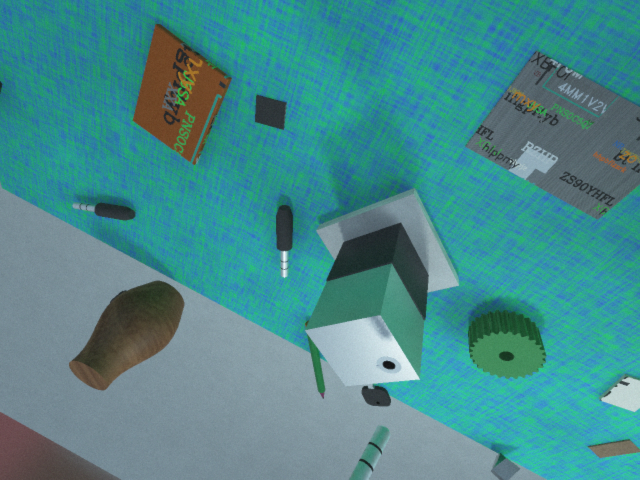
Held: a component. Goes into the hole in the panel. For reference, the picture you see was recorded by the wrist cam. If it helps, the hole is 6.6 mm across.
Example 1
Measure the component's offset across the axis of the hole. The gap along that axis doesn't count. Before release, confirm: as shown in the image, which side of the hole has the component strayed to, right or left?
Right
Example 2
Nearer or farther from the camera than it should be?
farther
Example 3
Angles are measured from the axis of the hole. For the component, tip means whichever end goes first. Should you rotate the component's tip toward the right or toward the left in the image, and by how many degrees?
Toward the left, 18°
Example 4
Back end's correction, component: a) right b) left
a
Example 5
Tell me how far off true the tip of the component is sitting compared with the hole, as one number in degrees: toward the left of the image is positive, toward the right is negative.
-18°
